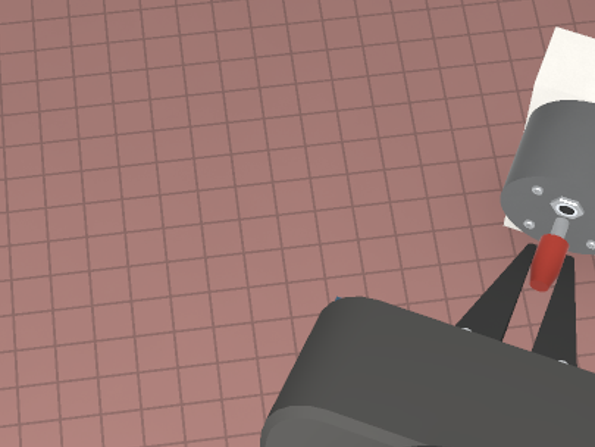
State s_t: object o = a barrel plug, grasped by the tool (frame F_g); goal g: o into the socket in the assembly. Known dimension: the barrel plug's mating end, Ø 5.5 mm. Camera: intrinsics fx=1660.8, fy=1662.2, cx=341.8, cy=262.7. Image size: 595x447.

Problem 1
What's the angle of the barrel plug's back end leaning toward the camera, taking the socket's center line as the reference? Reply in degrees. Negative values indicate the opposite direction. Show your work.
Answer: Leading end at (563, 219)
30 mm back along its center line: (539, 283)
If it were straight, that would be at (539, 286)
The difference has a component of 2.0 px toward the camera
At about 1.23 px/mm, that's 2.0 / 1.23 = 1.6 mm
Its back end leans asin(1.6 / 30) = 3° that way, so its leading end points away from the camera
Answer: 3
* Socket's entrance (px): (566, 210)
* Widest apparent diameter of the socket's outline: 16 px
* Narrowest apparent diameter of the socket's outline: 8 px
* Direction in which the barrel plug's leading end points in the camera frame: [0.35, -0.80, 0.48]
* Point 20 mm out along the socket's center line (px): (551, 253)
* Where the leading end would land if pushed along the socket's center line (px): (566, 211)
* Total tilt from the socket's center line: 3°
